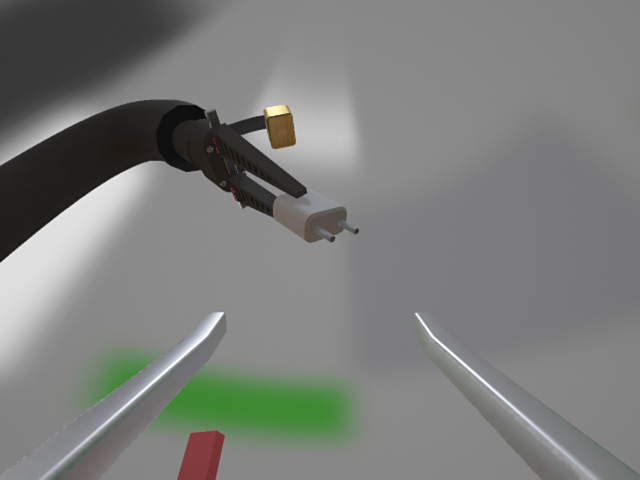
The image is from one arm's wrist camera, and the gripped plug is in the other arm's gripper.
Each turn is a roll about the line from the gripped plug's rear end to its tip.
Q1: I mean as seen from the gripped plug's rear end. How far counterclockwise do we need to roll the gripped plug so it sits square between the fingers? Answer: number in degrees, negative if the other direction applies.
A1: -17
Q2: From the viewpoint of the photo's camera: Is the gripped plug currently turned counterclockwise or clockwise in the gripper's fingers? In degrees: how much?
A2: Clockwise, 17°
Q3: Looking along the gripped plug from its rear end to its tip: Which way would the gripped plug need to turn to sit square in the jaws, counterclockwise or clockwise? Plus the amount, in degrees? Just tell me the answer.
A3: Clockwise, 17°
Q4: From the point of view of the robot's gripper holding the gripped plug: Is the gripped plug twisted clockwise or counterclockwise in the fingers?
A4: Counterclockwise
